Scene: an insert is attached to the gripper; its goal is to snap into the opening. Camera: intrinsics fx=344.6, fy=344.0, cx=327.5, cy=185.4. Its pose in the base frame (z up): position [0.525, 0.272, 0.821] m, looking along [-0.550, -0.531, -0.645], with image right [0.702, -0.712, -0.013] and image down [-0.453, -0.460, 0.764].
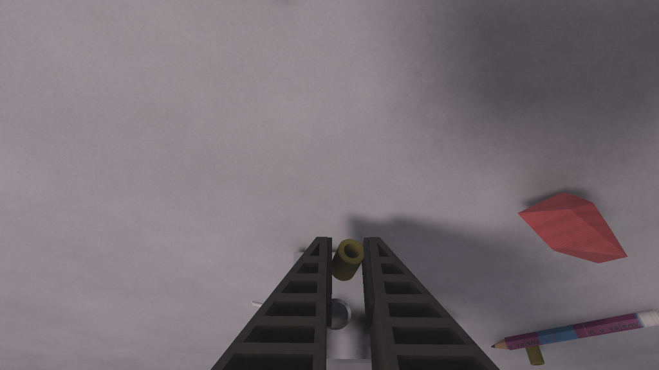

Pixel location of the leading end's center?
(342, 268)

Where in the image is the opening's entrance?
(335, 313)

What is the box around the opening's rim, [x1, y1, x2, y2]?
[322, 301, 348, 327]

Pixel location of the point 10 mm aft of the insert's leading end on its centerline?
(348, 256)

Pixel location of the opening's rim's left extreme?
(322, 313)

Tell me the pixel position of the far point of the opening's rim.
(335, 300)

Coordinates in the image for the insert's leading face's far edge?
(342, 257)

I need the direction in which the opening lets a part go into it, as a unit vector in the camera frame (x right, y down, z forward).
[0.01, 0.65, 0.76]

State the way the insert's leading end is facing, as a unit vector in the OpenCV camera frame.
[-0.20, 0.63, 0.75]

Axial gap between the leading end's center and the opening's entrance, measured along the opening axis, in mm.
21 mm

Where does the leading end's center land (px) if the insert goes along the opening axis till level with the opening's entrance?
(341, 290)

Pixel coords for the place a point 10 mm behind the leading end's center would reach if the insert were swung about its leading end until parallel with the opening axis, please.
(343, 256)

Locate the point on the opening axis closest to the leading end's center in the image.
(335, 293)

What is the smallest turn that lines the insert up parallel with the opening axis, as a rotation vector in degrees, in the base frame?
[0, 0, 12]

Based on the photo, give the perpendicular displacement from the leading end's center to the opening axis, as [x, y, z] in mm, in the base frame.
[-1.9, 1.9, 10.0]

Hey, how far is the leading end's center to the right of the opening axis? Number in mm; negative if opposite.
2

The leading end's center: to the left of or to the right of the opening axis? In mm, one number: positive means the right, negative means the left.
2

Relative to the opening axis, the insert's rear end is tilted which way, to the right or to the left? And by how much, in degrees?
12° right

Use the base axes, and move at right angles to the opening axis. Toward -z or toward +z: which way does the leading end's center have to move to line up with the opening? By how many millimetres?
10 mm +z

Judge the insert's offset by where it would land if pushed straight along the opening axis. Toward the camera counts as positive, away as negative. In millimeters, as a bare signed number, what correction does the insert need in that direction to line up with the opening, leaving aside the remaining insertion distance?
10

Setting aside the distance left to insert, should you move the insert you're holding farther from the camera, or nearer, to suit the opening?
Nearer
